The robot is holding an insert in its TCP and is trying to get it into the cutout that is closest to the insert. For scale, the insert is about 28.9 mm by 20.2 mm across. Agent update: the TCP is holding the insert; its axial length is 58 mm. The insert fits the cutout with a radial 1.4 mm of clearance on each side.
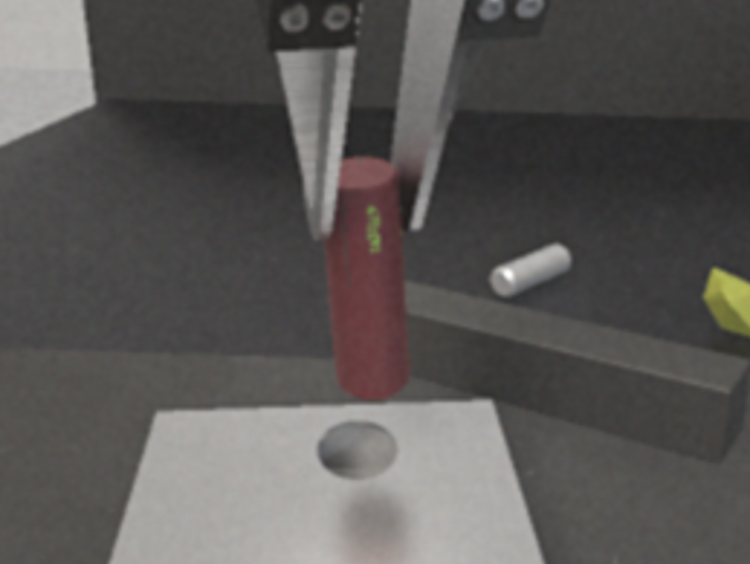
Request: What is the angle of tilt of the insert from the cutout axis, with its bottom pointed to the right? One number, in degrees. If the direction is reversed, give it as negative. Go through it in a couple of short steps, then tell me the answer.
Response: Bottom at (373, 376)
50 mm back along its center line: (360, 202)
If it were straight, that would be at (370, 201)
The difference has a component of 9.7 px to the left
At about 3.94 px/mm, that's 9.7 / 3.94 = 2.5 mm
Its top leans asin(2.5 / 50) = 3° that way, so its bottom points to the right
Answer: 3
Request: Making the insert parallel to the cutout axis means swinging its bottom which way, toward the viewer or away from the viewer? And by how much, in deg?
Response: 0 deg
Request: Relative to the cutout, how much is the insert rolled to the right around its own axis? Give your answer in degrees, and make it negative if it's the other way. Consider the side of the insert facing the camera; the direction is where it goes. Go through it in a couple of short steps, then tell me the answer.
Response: Across its bottom, its midline runs from (339, 379) to (406, 373)
Matched to the cutout, that would run from (339, 378) to (406, 373)
So it's rolled about 1° to the right
Answer: 1
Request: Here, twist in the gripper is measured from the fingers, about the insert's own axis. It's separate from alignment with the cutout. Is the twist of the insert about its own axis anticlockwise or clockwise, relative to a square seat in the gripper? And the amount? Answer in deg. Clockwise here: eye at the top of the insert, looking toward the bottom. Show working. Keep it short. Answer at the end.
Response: Across its bottom, its midline runs from (339, 379) to (406, 373)
Square in the fingers, that would run from (340, 382) to (405, 370)
So it's rolled about 10° clockwise
Answer: 10 deg clockwise
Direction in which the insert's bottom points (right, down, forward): [0.07, 0.92, 0.39]
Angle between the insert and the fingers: 28 deg
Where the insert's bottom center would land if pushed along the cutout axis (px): (374, 448)
